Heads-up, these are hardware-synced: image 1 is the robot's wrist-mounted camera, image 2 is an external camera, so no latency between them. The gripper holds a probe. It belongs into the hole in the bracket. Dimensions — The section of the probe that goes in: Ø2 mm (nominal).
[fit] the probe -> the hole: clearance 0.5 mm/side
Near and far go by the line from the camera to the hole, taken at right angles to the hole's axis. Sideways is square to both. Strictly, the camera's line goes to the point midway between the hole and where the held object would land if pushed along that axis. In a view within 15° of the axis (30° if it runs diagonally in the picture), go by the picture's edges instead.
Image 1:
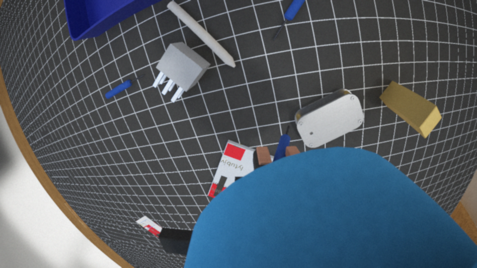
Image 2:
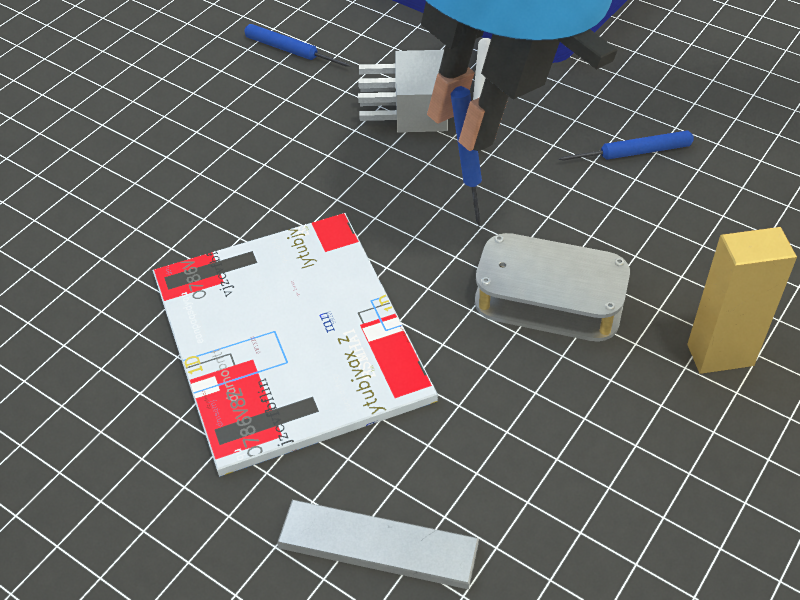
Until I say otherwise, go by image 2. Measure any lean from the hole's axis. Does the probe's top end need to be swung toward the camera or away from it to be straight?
The top end needs to be swung toward the camera.
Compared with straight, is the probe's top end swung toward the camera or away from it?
The top end is swung away from the camera.
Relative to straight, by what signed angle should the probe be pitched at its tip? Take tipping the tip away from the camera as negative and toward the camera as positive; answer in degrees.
-9°
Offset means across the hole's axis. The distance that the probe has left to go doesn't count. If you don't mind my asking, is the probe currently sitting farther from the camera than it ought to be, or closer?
farther
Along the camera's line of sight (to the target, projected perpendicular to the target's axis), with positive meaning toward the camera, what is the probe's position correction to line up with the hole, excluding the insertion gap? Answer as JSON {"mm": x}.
{"mm": 21.6}
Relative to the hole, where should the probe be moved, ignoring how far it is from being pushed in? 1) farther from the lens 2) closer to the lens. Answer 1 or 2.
2
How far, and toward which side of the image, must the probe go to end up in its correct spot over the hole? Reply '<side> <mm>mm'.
right 11.6mm
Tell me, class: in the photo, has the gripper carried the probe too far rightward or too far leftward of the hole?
It has carried it too far leftward.
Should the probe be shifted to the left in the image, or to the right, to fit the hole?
It should be shifted to the right.
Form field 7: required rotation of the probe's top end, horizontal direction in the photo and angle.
Right, 9°
